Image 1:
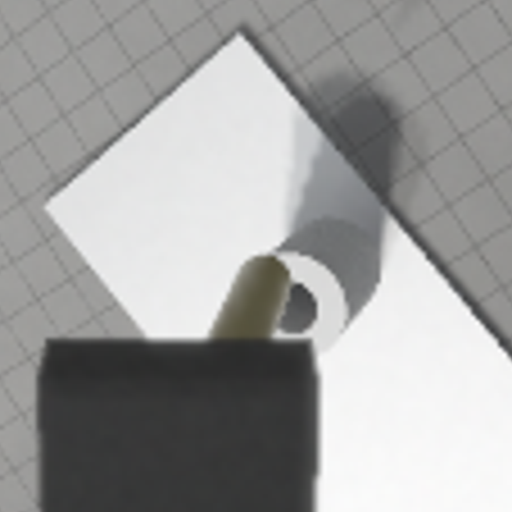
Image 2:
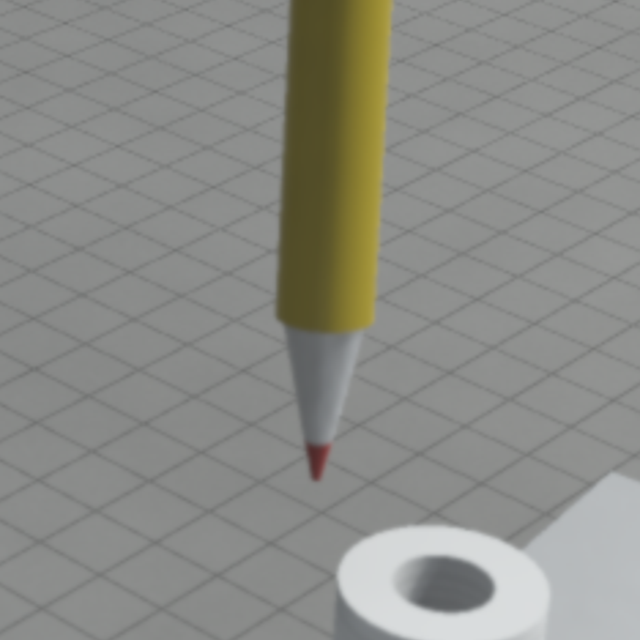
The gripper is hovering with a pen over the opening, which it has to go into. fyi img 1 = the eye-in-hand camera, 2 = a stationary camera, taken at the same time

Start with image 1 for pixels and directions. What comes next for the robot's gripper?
Tilt the pen's tail end 10° left, pivoting on its leading end. Move the pen 1 mm left and 12 mm toward the bottom of the picture. Then slide it straight in.
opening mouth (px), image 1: (291, 308)
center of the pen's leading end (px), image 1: (275, 253)
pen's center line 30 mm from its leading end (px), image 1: (249, 316)
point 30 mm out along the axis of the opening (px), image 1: (233, 366)
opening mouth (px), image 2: (443, 583)
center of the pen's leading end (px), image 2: (316, 479)
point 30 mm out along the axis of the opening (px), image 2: (475, 269)
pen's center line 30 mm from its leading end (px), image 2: (334, 125)
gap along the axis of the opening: 11 mm
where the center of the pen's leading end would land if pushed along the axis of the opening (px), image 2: (307, 592)
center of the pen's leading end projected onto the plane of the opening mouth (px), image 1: (295, 236)

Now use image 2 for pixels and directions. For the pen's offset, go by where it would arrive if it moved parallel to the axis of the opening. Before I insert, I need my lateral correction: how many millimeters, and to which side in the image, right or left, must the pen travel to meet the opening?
11 mm, right

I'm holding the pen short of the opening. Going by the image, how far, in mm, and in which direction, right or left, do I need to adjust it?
11 mm, right

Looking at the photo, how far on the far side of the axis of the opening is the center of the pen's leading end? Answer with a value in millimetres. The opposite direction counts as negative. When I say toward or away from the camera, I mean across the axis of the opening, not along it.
-3

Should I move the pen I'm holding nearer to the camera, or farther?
I should move it farther.
